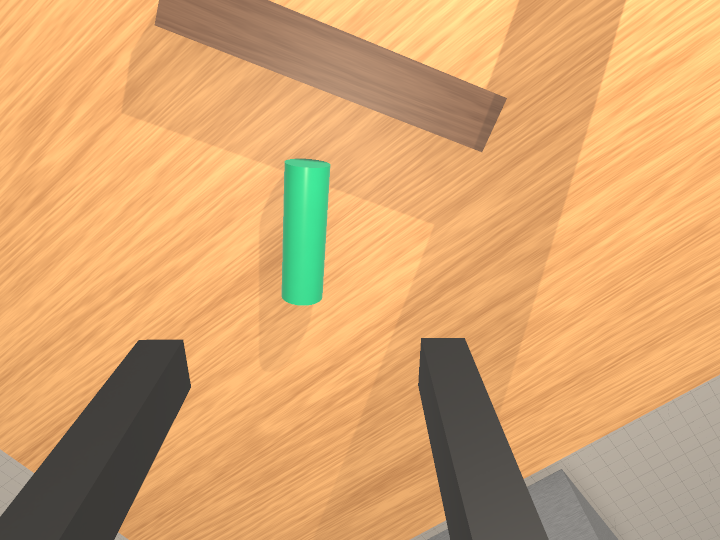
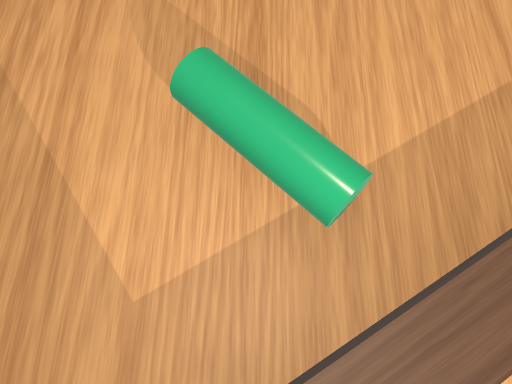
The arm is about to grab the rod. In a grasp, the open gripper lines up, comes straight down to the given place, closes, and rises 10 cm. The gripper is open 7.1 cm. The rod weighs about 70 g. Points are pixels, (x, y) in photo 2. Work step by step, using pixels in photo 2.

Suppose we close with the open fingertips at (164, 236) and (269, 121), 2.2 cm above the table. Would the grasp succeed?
Way in: a finger hits the rod at (255, 101).
Answer: No
